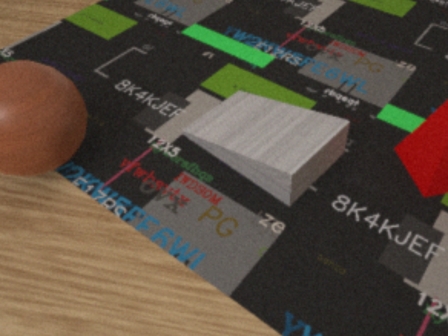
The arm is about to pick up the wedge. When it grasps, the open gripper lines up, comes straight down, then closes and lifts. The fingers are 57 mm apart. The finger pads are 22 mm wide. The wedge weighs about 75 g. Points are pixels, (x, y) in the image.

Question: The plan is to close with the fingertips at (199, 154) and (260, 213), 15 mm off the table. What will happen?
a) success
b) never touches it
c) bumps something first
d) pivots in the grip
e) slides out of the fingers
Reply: b
